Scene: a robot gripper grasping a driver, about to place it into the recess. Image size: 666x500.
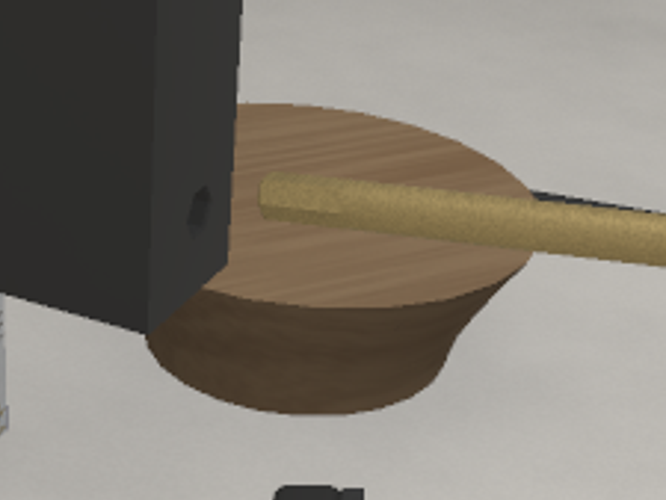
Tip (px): (265, 194)
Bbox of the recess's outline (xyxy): [188, 188, 210, 235]
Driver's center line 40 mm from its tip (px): (612, 235)
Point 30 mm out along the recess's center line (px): (445, 278)
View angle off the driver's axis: 66°
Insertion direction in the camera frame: [-0.94, -0.28, 0.20]
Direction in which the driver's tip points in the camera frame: [-0.95, -0.16, 0.28]
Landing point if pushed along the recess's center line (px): (202, 178)
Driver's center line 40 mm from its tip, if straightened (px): (606, 285)
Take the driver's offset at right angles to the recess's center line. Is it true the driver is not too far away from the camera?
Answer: Yes
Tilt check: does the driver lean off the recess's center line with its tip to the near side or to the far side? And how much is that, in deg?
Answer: Far side, 4°
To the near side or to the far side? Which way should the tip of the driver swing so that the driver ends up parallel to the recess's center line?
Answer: Near side
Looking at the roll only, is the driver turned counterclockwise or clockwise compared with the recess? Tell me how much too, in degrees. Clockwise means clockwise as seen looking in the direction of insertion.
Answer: Hard to tell from this view: probably between 18° clockwise and 10° counterclockwise. A closer look or another angle would help.
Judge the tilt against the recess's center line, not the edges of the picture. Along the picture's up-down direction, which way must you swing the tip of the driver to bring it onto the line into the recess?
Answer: Upward
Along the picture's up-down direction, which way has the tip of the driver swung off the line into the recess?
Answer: Downward
